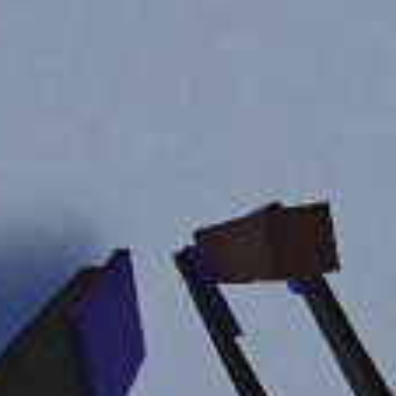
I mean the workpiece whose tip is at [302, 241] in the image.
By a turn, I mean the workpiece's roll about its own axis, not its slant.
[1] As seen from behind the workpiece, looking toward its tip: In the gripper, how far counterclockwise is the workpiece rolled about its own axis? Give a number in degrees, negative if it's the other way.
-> 20
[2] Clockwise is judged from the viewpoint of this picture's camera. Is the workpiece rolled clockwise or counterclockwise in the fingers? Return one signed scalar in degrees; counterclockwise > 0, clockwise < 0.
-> -20
